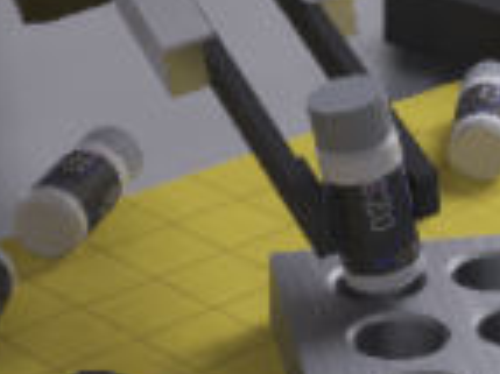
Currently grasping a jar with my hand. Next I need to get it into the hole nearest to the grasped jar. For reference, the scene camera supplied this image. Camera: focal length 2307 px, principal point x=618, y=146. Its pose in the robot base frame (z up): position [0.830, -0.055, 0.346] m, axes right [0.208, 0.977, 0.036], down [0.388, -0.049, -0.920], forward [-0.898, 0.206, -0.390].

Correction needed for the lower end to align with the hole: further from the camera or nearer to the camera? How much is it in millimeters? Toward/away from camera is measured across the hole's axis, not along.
further, 6 mm

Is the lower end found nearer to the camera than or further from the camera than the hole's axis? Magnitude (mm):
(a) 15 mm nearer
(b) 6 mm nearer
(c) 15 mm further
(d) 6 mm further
b

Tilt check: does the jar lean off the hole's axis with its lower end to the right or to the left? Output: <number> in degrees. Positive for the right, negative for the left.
11

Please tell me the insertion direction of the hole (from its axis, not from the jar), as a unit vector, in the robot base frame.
[0.00, 0.00, -1.00]

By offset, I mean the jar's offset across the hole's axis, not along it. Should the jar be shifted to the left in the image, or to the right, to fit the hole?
It should be shifted to the left.

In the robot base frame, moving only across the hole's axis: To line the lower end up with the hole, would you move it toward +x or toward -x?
-x

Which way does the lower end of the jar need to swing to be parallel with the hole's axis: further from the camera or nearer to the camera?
nearer

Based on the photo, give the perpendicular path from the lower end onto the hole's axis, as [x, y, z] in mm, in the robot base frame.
[-5.8, -1.8, 0.0]
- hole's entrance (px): x=377, y=280
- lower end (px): x=386, y=275
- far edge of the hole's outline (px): x=377, y=261
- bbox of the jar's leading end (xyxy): [353, 257, 418, 293]
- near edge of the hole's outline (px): x=377, y=300
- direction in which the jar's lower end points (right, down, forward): [0.15, 0.87, 0.47]
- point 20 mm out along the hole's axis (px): x=376, y=213
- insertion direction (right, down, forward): [-0.04, 0.92, 0.39]
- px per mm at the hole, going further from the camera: 1.6
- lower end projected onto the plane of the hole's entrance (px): x=386, y=289
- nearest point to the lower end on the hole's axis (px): x=377, y=266
